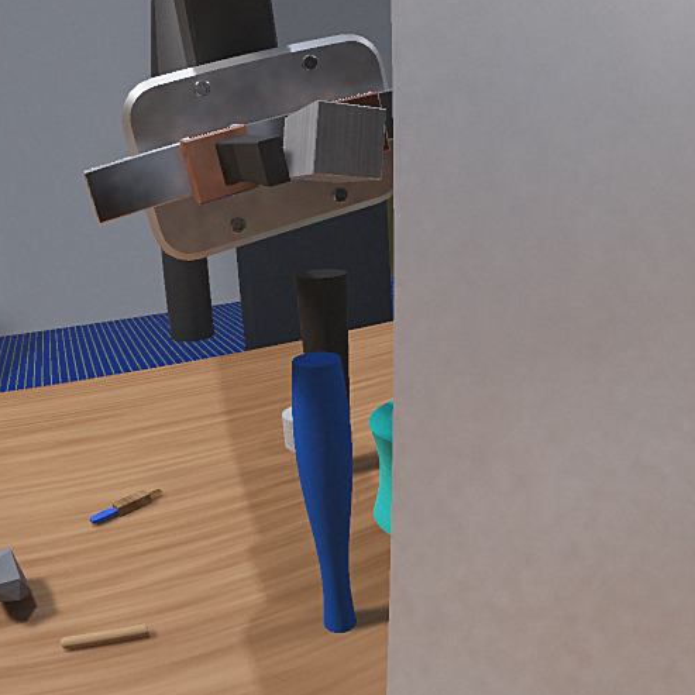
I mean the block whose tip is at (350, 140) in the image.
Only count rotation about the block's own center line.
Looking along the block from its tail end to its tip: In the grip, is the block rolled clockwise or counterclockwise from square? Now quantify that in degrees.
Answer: 20° counterclockwise
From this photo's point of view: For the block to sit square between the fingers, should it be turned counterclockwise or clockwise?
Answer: counterclockwise
